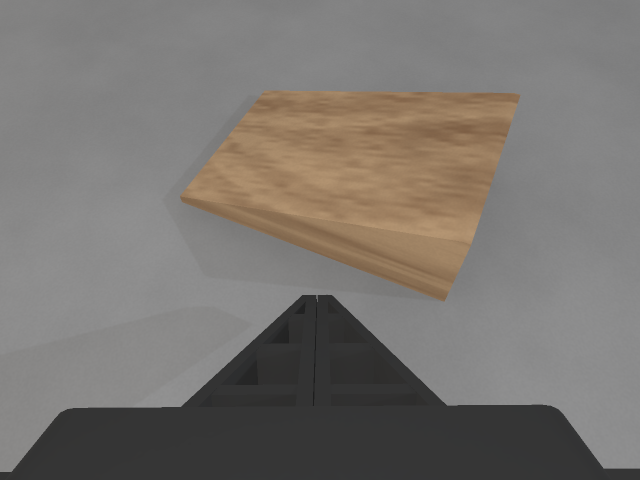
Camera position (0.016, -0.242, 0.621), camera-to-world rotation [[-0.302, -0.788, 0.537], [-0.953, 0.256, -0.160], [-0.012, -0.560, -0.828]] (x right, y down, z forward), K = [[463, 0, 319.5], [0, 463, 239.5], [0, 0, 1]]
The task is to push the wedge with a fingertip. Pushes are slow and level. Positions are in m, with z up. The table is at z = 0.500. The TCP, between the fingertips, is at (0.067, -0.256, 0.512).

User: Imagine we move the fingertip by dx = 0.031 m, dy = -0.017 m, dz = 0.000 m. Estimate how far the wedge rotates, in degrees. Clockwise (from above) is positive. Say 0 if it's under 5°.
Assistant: 6
